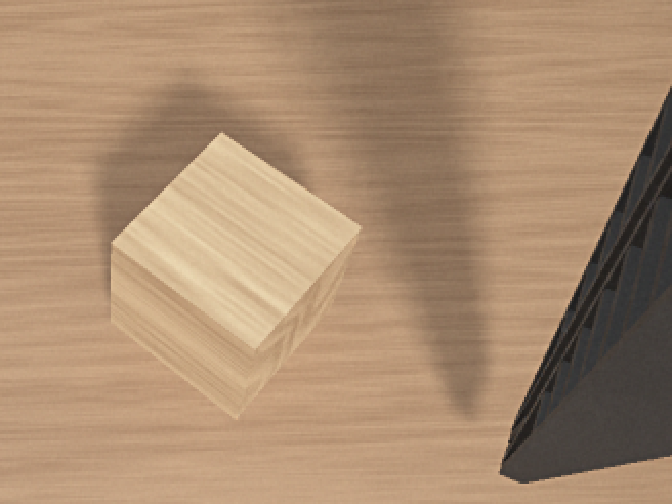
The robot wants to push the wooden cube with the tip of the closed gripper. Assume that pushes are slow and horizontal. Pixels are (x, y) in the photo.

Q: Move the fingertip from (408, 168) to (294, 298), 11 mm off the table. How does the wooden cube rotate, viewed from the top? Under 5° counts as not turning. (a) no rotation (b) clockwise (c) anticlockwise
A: b
